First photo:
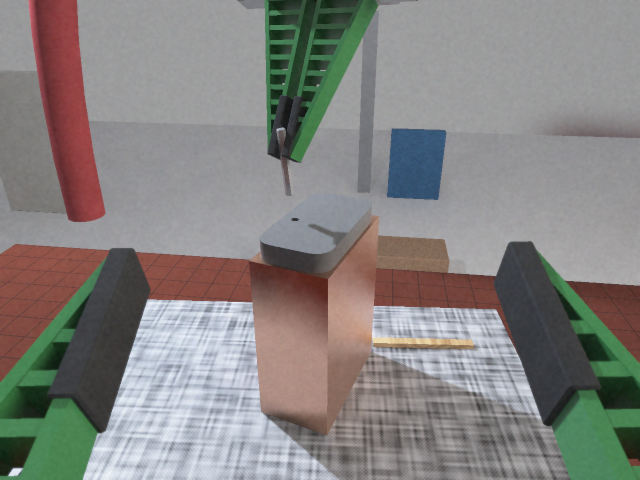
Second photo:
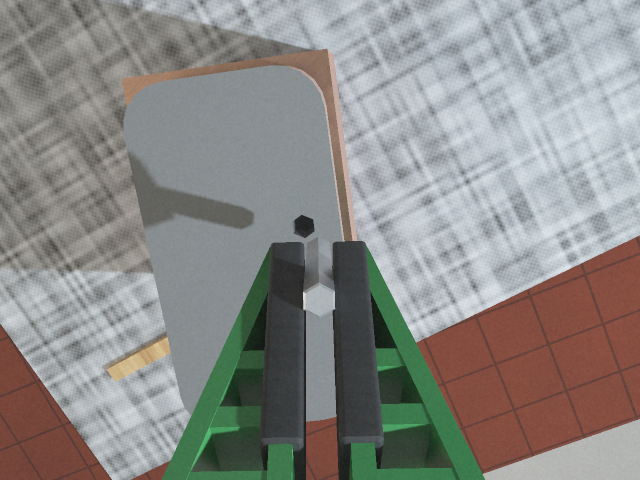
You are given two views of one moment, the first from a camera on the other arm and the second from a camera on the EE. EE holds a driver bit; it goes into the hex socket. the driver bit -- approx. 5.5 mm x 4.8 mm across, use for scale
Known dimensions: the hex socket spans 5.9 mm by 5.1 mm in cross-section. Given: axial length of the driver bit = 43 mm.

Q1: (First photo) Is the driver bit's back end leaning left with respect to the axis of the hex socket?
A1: Yes

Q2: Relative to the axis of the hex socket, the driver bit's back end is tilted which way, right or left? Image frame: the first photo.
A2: Left

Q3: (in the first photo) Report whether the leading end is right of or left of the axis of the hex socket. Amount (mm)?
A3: Left, 2.9 mm

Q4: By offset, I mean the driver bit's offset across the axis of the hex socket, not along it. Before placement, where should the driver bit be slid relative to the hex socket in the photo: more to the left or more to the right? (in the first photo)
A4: It should be slid more to the right.

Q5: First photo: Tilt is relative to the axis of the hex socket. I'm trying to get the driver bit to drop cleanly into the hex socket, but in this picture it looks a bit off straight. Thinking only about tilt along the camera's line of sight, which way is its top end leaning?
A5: Toward the camera

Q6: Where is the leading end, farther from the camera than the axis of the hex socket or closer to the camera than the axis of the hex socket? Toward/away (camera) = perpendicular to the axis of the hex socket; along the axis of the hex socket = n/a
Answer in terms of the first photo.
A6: Farther

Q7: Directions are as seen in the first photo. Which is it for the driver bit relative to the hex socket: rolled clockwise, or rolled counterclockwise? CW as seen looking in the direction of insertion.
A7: Clockwise
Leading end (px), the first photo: [289, 194]
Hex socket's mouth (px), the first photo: [294, 219]
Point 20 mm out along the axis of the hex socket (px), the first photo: [294, 190]
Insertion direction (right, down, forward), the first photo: [0.00, 0.89, 0.45]
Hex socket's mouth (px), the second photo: [303, 226]
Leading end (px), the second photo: [318, 248]
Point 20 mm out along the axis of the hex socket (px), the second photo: [297, 250]
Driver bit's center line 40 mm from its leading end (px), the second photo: [319, 295]
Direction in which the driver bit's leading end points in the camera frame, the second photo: [0.00, -0.16, 0.99]
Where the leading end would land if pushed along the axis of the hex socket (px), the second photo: [320, 230]
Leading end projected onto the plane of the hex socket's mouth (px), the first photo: [290, 217]

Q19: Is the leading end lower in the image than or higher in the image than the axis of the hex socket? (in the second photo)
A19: Lower
